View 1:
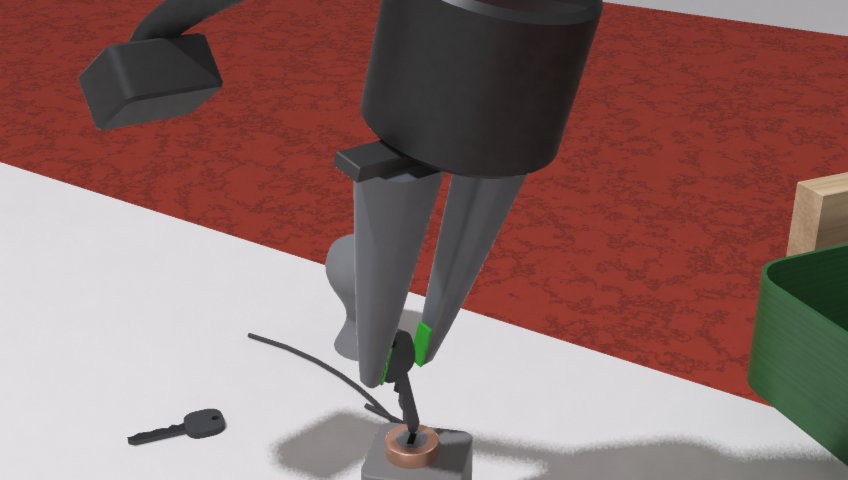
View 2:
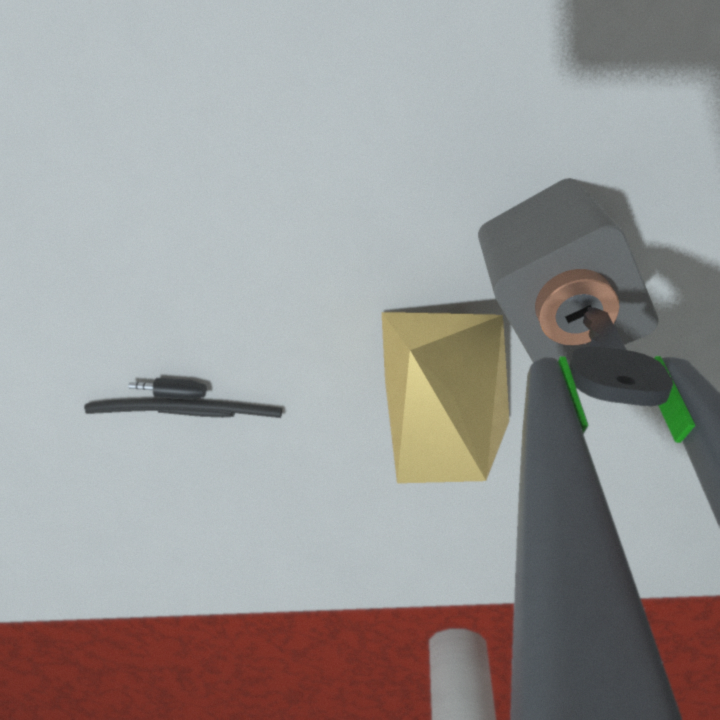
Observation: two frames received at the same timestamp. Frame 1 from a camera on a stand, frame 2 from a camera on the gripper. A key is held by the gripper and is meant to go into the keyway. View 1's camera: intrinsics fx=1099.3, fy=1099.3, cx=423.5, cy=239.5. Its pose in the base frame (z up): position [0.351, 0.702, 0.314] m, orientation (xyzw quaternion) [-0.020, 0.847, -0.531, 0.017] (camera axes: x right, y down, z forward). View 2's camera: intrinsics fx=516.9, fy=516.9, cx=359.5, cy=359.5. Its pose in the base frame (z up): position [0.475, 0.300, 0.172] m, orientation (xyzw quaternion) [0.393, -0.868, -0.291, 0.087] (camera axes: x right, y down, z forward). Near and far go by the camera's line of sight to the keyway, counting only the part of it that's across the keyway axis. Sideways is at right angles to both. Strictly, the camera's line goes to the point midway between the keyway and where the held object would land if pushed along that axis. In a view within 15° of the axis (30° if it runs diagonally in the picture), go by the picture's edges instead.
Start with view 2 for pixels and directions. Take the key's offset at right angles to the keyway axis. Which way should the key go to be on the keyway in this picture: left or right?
left

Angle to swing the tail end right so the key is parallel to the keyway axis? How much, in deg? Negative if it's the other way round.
+2.5

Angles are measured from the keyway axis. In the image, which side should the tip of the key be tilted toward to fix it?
Left

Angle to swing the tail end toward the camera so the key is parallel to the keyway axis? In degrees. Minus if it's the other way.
-10.9

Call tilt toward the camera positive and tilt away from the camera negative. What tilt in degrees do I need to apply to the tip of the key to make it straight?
+10.9°

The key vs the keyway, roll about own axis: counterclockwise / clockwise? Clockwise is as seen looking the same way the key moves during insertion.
Clockwise

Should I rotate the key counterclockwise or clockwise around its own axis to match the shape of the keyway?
Counterclockwise
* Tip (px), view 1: [412, 431]
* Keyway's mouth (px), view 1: [411, 438]
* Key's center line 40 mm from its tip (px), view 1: [393, 354]
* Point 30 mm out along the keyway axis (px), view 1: [410, 379]
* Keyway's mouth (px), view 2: [579, 314]
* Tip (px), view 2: [590, 311]
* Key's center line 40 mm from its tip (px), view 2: [618, 375]
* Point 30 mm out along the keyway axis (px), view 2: [610, 372]
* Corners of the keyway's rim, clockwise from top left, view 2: [564, 316], [590, 304], [594, 311], [568, 323]
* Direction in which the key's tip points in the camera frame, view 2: [0.22, -0.45, 0.86]
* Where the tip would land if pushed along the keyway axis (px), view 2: [589, 308]
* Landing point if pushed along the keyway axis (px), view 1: [412, 434]
